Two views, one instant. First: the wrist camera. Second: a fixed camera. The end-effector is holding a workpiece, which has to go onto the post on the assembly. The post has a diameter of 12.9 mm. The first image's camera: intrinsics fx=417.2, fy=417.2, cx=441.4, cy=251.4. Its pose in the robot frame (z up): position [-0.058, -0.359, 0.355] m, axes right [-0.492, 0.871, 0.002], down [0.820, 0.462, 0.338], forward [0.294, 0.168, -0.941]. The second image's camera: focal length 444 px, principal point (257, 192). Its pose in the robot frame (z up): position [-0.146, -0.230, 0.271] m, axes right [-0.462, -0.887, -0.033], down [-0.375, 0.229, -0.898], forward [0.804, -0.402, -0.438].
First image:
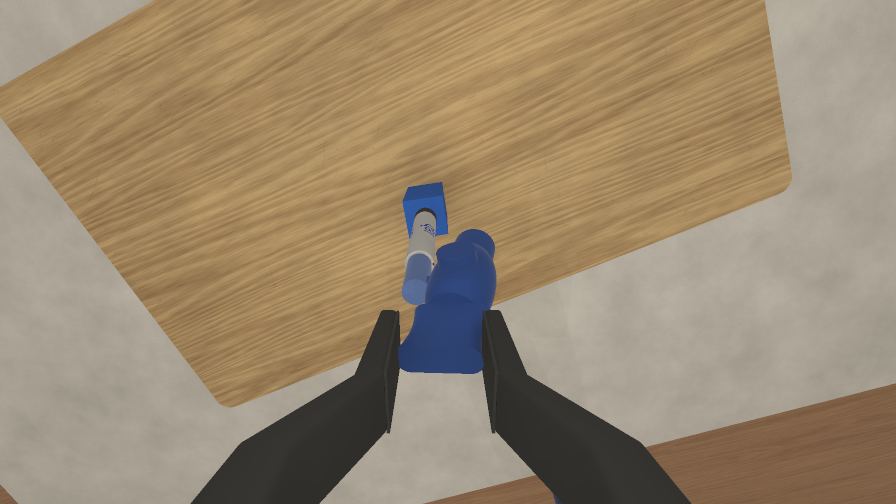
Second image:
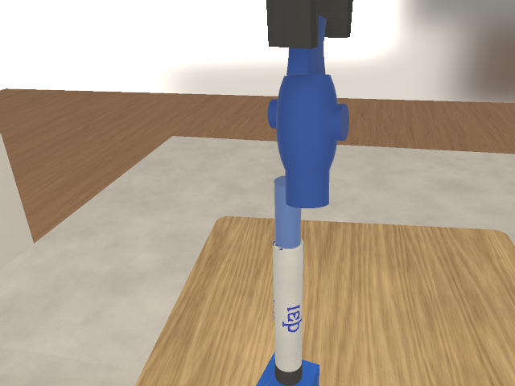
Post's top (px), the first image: (415, 292)
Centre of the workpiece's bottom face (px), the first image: (474, 247)
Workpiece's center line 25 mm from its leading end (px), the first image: (465, 277)
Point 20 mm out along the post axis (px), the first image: (413, 313)
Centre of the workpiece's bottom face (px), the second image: (307, 203)
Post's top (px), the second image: (287, 181)
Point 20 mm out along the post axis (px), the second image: (287, 140)
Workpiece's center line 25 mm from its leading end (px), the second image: (307, 140)
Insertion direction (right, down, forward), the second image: [0.03, 0.90, 0.44]
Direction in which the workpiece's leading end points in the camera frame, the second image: [0.02, 0.98, 0.20]
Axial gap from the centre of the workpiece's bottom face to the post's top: 6 mm
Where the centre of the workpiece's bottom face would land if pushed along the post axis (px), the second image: (307, 215)
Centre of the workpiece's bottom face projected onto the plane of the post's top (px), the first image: (473, 243)
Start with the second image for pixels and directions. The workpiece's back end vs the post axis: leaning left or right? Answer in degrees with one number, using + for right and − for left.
-1
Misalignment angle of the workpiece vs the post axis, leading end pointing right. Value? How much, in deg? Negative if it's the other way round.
+1
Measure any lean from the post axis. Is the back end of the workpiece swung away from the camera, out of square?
Yes
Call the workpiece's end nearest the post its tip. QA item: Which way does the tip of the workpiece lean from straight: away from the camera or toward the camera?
The tip leans 14° toward the camera.
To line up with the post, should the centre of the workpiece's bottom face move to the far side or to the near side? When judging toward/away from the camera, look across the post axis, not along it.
Far side
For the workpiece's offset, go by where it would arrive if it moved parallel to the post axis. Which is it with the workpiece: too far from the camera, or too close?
Too close to the camera, 34 mm.
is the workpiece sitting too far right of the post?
yes
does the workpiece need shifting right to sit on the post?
no
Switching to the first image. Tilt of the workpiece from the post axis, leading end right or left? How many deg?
13° right
